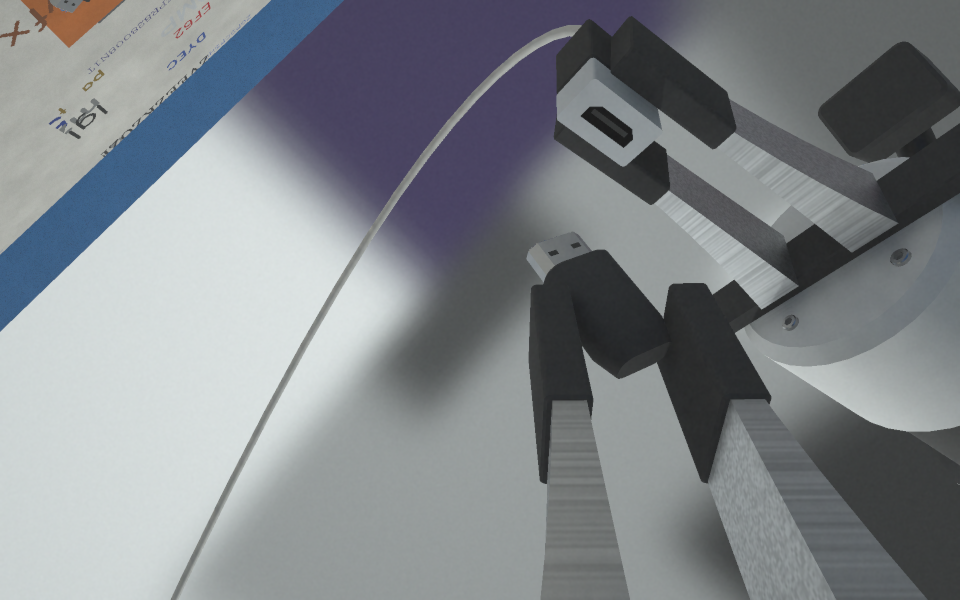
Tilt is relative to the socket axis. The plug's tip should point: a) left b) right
b
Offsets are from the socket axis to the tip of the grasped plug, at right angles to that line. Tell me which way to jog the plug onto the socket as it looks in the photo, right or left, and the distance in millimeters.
Right, 14.9 millimeters
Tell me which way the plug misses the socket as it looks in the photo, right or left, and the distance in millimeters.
Left, 14.9 millimeters
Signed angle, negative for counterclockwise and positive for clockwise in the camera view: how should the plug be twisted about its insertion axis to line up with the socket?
30°
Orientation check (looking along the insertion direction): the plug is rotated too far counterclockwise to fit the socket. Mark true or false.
True
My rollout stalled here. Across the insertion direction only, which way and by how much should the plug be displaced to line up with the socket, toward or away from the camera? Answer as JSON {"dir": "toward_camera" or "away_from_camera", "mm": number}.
{"dir": "toward_camera", "mm": 12.2}
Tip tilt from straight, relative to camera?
12° toward the camera.
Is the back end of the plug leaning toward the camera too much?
No
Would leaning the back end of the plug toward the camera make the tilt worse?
No
